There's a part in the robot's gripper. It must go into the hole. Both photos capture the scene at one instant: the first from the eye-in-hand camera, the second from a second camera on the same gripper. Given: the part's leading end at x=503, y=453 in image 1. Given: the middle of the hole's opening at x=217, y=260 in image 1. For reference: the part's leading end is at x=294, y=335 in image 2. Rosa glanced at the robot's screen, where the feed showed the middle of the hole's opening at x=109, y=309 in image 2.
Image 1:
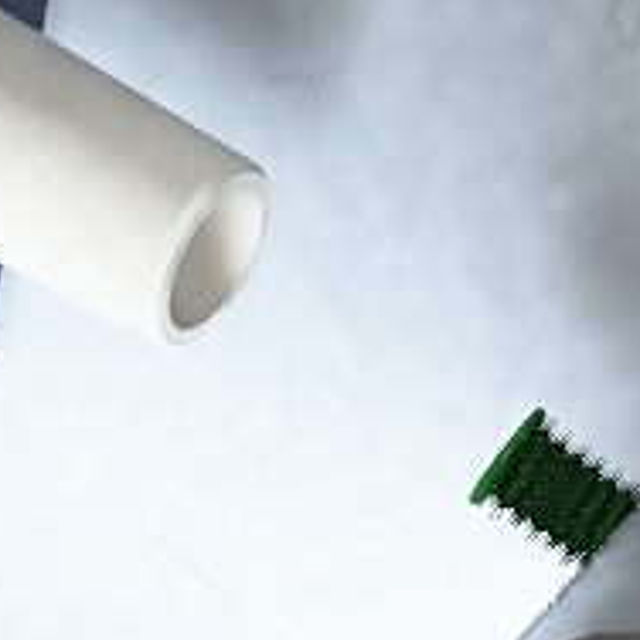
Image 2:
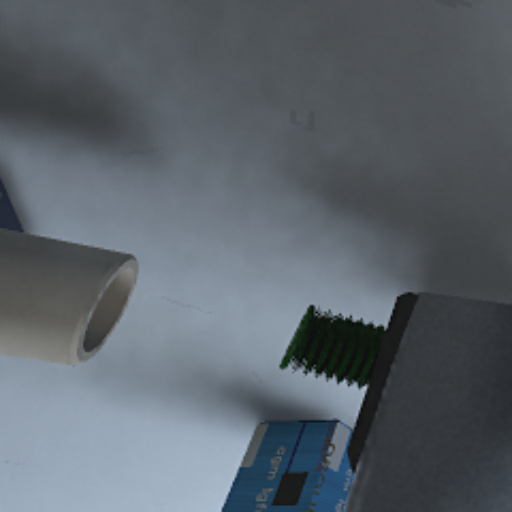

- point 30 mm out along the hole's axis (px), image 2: x=404, y=359

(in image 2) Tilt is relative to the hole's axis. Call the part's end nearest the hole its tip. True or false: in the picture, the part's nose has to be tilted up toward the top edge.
False

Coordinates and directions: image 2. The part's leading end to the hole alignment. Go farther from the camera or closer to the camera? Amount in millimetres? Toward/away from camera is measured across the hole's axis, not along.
closer, 3.2 mm

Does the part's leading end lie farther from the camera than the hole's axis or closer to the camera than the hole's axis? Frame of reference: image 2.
farther
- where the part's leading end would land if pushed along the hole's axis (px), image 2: x=121, y=305
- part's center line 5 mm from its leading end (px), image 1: x=570, y=502

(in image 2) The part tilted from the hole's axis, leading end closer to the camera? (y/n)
yes

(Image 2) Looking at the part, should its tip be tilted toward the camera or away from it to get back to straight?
away

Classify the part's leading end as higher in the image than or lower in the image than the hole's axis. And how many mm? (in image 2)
higher, 0.6 mm

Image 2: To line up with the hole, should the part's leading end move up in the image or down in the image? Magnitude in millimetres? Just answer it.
down, 0.6 mm
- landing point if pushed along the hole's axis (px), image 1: x=219, y=296
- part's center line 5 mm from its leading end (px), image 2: x=337, y=347
